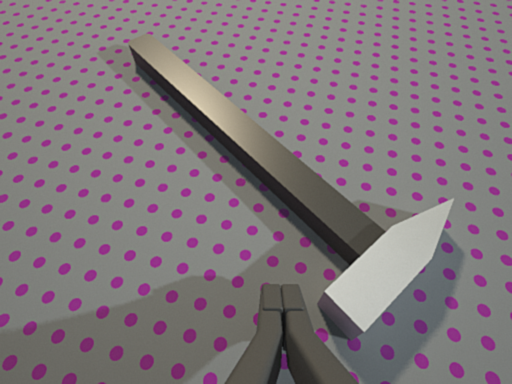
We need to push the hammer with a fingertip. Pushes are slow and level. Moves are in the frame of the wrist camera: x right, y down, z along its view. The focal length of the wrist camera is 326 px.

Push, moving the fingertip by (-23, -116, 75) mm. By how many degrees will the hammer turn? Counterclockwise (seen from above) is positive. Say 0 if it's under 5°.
-16

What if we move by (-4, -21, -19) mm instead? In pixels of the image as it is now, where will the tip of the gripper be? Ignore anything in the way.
(273, 267)

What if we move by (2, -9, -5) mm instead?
(286, 287)
